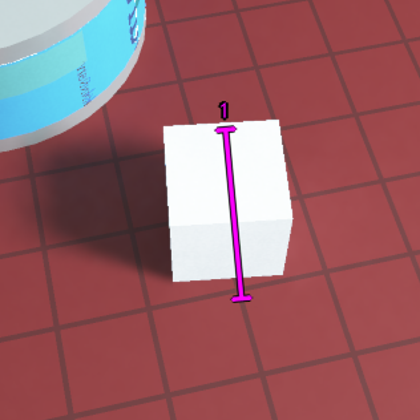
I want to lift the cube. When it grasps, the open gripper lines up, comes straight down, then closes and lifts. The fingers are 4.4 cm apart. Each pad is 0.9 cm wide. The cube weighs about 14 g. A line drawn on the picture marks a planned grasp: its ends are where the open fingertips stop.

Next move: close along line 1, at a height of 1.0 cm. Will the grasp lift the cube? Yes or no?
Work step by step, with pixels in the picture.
Open fingertips: [225, 129] and [241, 298]
Way in: clear.
The fingers overlap it by 1.5 cm from their tips.
Width at the pads: 2.4 cm
Once gripped, the pads press on it head-on.
Weight: about 14 g
Center of mass: [224, 202], 0.2 cm horizontally from the middle of where it's gripped
The pads can hold that.
Answer: Yes
